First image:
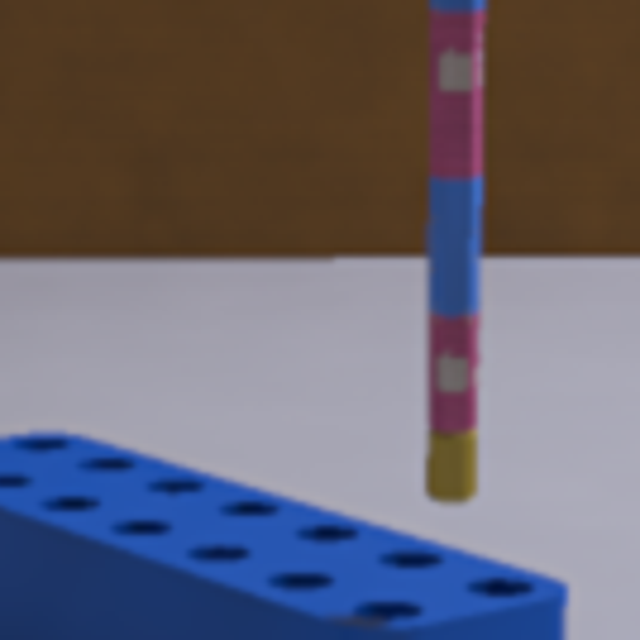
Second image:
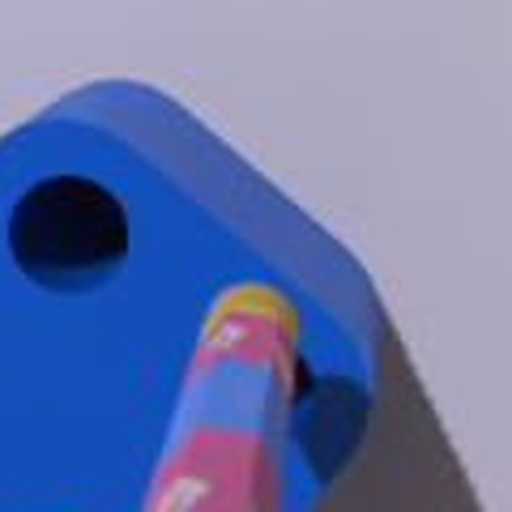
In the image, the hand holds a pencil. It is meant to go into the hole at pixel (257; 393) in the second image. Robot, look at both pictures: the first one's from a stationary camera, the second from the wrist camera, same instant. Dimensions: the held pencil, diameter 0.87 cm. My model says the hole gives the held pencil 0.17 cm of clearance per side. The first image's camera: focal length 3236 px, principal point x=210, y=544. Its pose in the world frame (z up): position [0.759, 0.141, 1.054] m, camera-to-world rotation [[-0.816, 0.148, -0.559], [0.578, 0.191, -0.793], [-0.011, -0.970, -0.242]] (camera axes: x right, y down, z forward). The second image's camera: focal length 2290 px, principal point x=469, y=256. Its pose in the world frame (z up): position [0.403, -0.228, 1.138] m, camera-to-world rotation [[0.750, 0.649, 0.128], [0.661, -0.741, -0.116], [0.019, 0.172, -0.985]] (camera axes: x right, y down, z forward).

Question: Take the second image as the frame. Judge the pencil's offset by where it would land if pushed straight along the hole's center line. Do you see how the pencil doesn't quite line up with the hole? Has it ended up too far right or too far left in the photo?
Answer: It's ended up too far right.
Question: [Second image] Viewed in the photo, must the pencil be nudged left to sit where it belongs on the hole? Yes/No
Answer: Yes
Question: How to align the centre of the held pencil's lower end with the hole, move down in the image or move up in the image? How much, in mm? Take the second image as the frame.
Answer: Down, 11 mm
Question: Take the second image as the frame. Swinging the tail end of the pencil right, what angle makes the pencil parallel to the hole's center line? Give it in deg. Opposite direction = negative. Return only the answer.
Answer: -2
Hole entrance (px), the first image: x=387, y=610
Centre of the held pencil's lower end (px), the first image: x=451, y=498
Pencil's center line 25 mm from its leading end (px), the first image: x=453, y=354
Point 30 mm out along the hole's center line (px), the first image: x=388, y=439
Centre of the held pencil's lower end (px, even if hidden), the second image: x=252, y=327
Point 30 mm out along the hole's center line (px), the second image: x=233, y=470
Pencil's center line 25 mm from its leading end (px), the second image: x=239, y=386
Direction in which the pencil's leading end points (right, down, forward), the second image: [-0.05, -0.16, 0.99]
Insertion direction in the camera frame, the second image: [-0.02, -0.17, 0.98]
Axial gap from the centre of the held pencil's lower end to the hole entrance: 21 mm
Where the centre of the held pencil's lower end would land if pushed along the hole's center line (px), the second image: x=267, y=287
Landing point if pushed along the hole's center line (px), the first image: x=450, y=615
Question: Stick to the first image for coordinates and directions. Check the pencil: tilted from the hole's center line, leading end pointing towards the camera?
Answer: No
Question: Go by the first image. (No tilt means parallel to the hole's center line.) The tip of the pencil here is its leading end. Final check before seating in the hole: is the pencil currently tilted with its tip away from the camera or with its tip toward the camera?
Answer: It is tilted with its tip 2° away from the camera.
